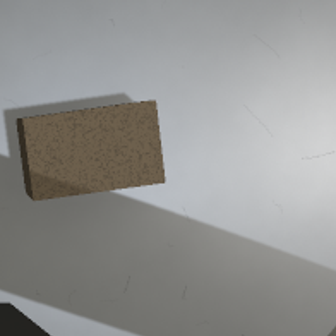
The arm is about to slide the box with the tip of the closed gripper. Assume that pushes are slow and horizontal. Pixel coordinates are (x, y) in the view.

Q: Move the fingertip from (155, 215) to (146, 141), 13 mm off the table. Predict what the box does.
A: It slides, and turns counterclockwise by about 30° (seen from above).
